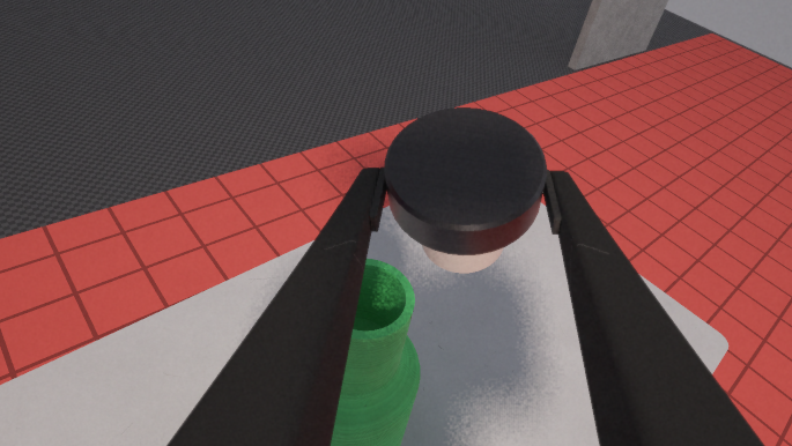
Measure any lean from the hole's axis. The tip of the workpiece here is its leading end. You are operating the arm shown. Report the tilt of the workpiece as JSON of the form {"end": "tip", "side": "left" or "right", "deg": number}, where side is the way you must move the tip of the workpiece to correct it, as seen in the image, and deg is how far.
{"end": "tip", "side": "left", "deg": 10}
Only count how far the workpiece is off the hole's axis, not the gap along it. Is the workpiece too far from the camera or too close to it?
Too close to the camera, by 9.0 mm.
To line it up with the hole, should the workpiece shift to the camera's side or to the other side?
the other side
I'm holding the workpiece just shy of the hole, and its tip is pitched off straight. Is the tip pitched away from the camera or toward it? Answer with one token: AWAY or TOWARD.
AWAY
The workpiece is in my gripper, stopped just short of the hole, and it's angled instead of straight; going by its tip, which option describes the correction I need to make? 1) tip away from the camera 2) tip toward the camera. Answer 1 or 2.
2
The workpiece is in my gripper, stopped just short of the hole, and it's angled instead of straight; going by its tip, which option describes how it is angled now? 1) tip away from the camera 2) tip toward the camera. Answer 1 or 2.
1
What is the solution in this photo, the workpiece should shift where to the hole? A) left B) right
A
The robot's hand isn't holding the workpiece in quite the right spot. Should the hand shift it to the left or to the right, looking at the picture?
It should shift it to the left.
